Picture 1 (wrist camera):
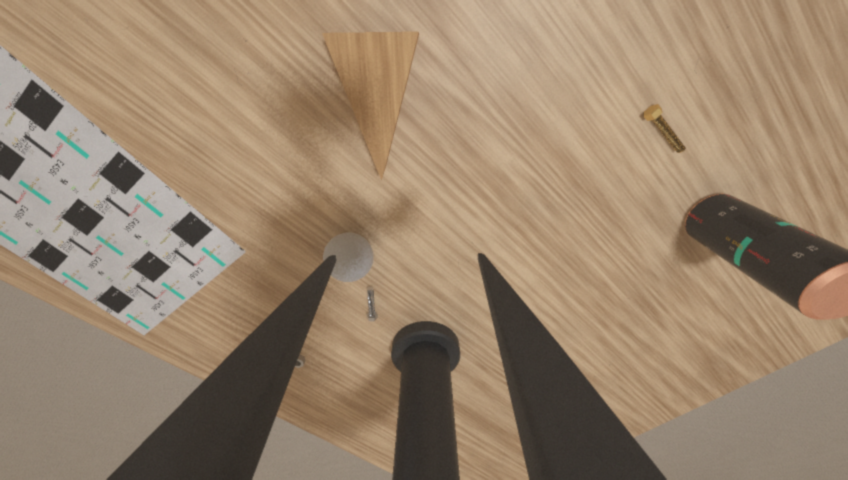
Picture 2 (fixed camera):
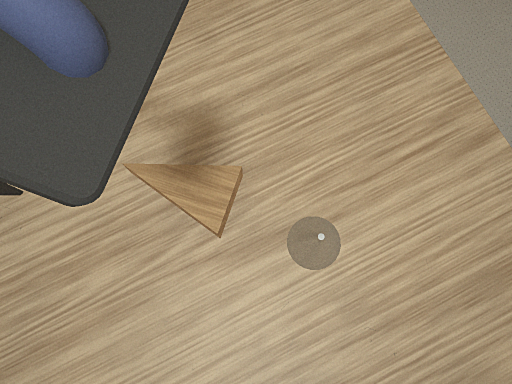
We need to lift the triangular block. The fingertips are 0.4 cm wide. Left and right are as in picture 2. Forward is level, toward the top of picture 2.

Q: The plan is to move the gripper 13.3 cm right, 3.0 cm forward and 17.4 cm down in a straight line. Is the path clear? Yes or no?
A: Yes
